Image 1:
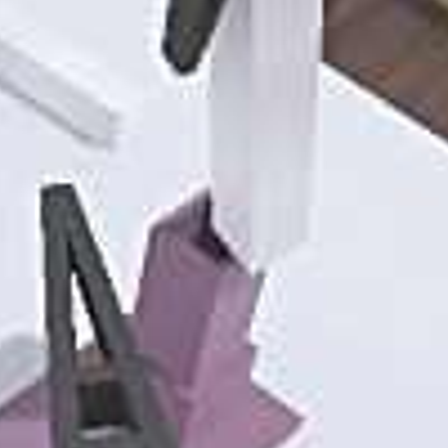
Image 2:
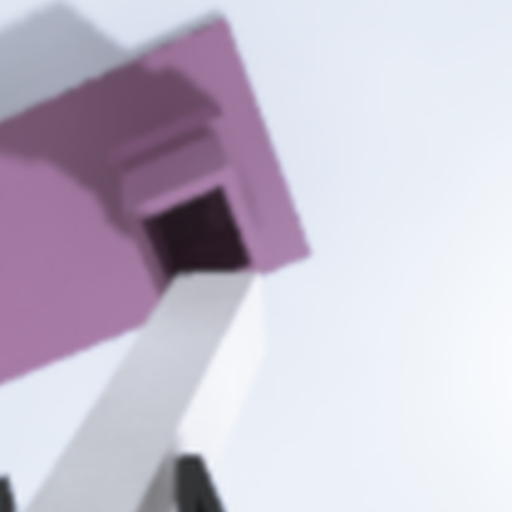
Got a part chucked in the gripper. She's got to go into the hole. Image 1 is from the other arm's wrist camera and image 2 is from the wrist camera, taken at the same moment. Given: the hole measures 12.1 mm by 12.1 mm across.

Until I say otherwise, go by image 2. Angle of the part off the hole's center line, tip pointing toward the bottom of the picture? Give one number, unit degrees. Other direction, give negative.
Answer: -7
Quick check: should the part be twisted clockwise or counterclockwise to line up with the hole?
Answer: counterclockwise
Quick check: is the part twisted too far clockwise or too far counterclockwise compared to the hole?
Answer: clockwise
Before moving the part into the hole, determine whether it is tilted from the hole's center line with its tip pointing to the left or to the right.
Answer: Right
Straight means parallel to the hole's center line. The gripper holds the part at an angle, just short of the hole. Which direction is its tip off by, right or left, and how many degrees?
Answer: Right, 16 degrees
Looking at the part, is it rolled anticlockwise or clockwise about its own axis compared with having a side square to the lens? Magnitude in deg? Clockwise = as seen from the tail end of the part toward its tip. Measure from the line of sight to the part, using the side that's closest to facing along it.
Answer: Anticlockwise, 32°
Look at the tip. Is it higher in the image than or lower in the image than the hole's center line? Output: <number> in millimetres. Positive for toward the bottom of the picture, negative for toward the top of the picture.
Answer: 8.4
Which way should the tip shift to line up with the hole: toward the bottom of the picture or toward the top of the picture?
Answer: Up
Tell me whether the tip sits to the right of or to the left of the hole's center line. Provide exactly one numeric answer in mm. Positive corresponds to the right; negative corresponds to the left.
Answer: 3.4
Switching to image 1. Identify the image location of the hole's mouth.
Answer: (214, 229)
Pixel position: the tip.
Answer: (260, 234)
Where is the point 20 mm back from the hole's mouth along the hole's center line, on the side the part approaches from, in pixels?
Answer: (234, 141)
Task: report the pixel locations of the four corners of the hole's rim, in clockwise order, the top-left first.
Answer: (165, 227), (208, 196), (262, 232), (219, 264)
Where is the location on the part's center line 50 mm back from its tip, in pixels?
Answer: (263, 37)
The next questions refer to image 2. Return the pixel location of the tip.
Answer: (222, 312)
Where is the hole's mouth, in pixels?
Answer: (197, 242)
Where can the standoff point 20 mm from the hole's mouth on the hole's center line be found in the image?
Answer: (205, 279)
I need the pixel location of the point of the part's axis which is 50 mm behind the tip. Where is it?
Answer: (121, 497)
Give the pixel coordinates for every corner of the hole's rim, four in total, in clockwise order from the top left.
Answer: (140, 219), (222, 184), (253, 264), (174, 298)
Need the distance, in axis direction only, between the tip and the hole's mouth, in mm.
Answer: 5.6 mm
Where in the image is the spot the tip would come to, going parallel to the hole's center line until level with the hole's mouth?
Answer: (219, 301)
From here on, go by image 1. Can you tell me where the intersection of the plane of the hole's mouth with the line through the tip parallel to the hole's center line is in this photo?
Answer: (253, 258)
